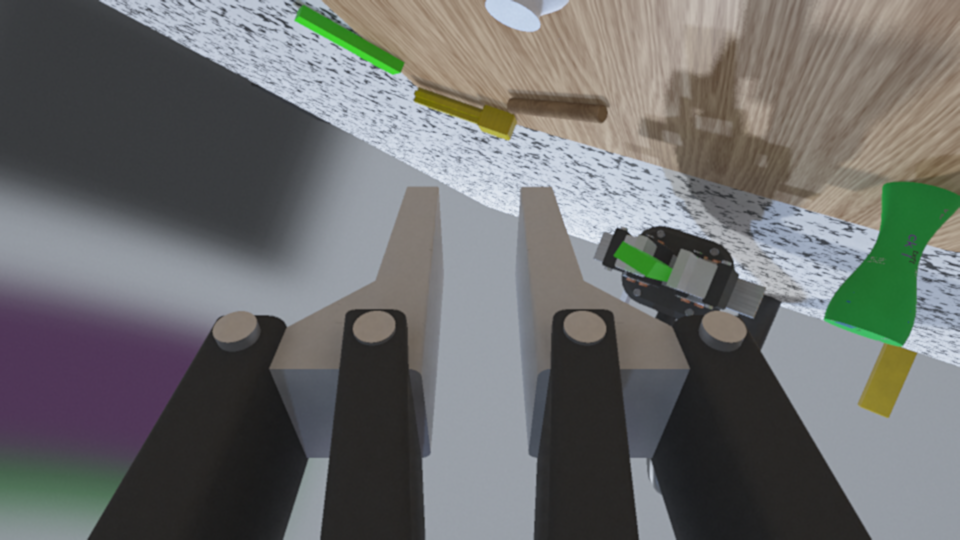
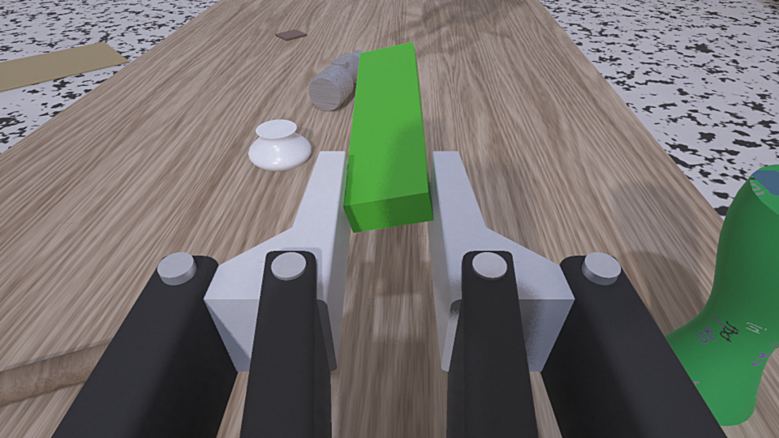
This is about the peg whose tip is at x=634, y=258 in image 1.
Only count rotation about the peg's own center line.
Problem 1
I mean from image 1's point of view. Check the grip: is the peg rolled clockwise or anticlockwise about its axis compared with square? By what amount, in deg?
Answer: Clockwise, 12°
